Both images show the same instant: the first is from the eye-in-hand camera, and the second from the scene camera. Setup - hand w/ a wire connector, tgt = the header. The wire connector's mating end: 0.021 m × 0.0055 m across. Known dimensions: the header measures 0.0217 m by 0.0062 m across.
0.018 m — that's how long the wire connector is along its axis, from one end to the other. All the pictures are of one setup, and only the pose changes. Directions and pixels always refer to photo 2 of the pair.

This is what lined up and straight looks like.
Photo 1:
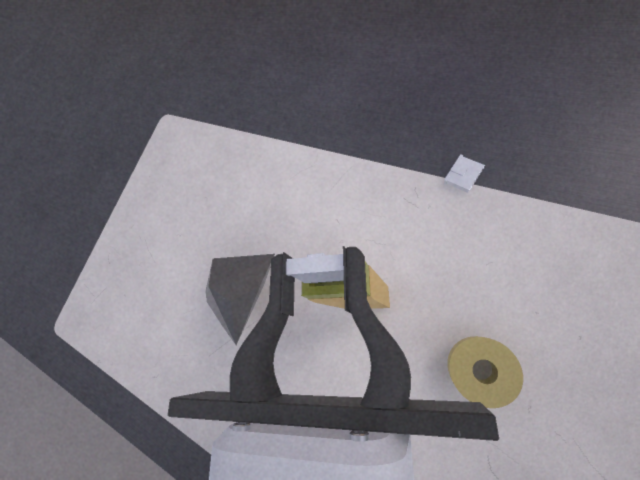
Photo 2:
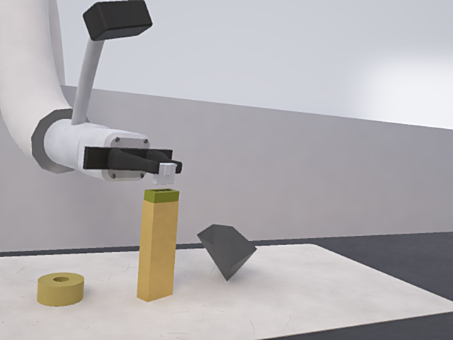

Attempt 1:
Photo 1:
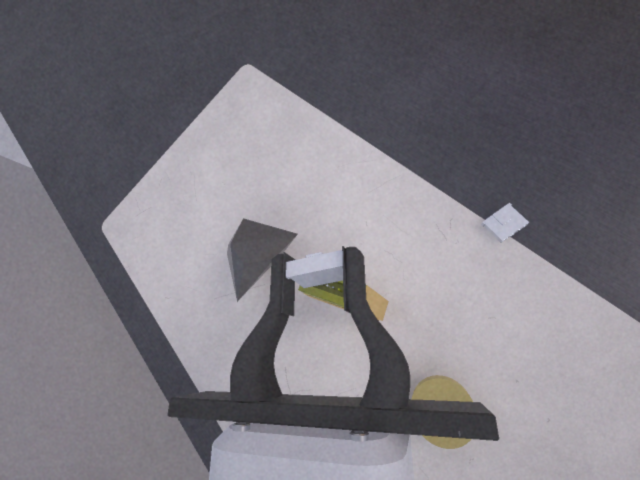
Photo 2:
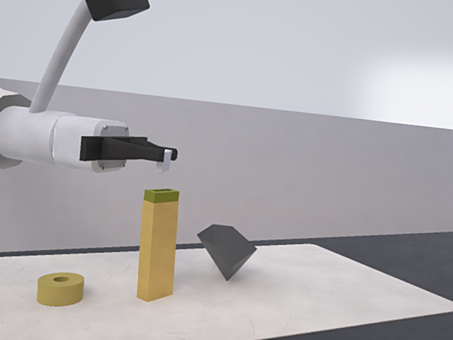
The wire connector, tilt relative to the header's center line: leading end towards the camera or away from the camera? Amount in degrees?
2° away

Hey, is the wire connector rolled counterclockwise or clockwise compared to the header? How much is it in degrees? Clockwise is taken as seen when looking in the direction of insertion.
29° counterclockwise

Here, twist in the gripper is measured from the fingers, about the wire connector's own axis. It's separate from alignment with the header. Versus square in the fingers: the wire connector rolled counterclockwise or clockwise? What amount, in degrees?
8° counterclockwise

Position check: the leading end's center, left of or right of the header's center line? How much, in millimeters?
2 mm left

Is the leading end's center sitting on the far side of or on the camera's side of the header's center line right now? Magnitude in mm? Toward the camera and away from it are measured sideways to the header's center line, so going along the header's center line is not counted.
4 mm to the camera's side
